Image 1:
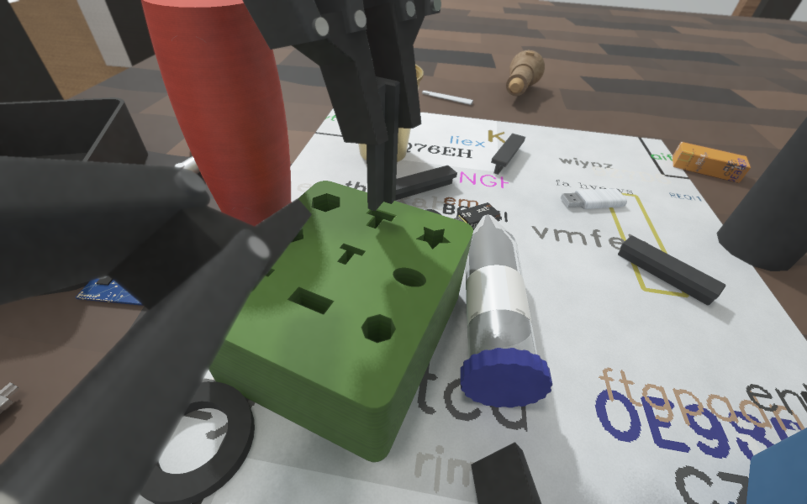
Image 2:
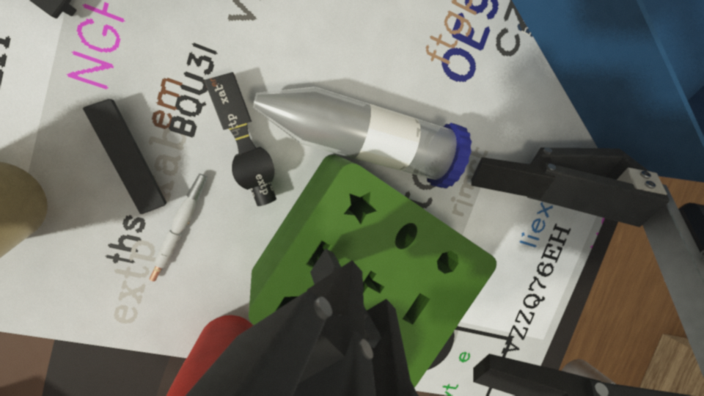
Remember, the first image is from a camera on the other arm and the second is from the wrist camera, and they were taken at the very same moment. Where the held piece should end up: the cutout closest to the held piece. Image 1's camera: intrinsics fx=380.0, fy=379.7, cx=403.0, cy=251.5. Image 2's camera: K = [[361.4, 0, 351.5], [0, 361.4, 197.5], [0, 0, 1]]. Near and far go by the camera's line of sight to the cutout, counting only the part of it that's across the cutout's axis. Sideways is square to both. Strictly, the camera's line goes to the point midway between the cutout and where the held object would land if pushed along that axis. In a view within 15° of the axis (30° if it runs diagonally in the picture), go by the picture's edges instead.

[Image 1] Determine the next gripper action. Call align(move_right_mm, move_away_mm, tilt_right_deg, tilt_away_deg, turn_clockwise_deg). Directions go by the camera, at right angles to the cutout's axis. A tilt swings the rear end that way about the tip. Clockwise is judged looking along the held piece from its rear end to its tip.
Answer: align(-0.1, -0.2, 0, 0, 0)
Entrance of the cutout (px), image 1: [377, 219]
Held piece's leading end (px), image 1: [377, 203]
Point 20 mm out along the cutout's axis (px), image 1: [377, 183]
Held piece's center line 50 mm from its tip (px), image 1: [377, 94]
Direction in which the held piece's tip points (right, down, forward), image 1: [-0.05, 0.72, 0.69]
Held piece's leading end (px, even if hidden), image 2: [329, 266]
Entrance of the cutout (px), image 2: [326, 258]
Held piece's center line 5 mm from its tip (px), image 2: [331, 270]
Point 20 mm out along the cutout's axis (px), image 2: [334, 276]
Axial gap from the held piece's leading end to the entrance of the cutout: 9 mm
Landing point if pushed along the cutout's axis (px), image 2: [325, 258]
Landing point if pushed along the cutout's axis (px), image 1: [377, 218]
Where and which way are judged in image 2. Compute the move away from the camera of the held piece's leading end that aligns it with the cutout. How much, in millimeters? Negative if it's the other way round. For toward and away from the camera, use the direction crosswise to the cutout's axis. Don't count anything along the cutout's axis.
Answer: 0
